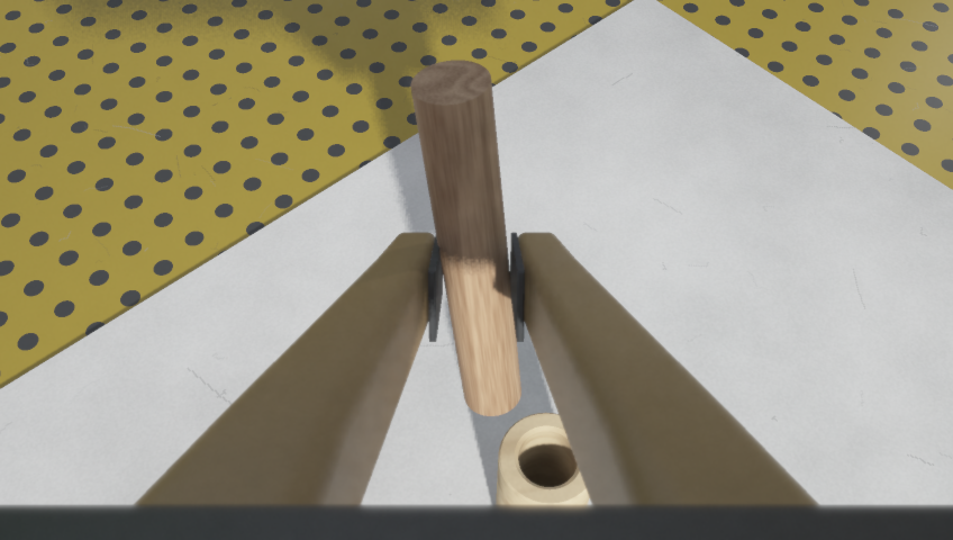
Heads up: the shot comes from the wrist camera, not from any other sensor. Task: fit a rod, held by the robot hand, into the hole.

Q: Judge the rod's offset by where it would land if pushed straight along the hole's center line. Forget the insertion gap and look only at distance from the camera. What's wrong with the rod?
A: Too far from the camera.
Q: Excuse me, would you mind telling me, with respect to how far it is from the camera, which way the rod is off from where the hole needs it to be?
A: Too far from the camera
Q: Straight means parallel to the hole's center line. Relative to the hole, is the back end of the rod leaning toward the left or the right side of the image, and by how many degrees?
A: Toward the left side, 7 degrees
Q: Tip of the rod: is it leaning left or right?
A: Right.
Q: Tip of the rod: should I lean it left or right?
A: Left.
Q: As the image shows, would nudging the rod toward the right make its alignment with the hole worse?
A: No
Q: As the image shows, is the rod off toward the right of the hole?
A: No
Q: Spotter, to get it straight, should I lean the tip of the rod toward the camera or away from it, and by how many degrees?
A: Away from the camera, 9°
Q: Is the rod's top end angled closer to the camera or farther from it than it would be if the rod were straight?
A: It's angled farther from the camera.
